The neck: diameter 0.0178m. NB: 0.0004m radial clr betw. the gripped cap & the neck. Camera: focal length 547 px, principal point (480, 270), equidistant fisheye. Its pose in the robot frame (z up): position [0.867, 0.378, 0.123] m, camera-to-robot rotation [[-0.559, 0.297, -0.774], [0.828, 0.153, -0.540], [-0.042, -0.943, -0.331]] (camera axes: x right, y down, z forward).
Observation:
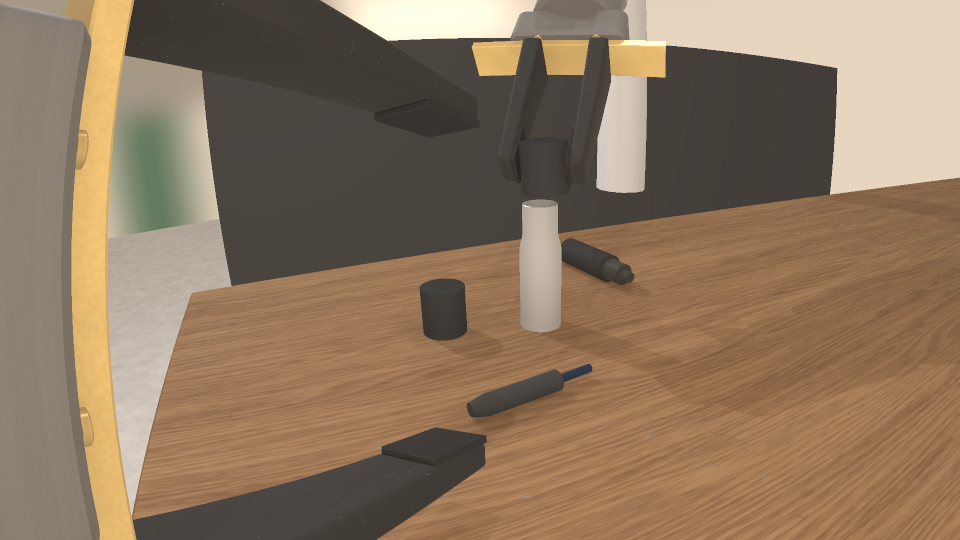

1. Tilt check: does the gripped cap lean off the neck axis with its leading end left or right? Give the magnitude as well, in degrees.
right, 2°
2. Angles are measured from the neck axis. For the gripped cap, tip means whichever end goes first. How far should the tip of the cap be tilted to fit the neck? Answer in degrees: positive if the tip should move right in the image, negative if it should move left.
-2°
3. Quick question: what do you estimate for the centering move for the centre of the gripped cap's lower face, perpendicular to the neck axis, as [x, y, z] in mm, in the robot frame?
[-2.5, -4.5, 0.0]
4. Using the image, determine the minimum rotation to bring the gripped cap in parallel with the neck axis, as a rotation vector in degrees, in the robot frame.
[-1, -1, 0]
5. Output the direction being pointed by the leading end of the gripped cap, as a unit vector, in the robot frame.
[-0.02, 0.02, -1.00]
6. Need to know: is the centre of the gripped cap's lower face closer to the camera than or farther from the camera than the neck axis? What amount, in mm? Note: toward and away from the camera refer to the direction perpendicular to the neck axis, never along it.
Unclear from this view: probably between 13.0 mm closer and 2.0 mm closer. A closer look or another angle would help.
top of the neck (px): (539, 203)
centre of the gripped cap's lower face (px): (545, 192)
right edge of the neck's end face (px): (557, 203)
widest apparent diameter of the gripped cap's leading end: 47 px
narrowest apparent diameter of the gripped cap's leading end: 10 px
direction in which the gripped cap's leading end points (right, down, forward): [0.07, 0.94, 0.33]
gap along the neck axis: 6.4 mm
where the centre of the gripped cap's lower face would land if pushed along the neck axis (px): (545, 205)
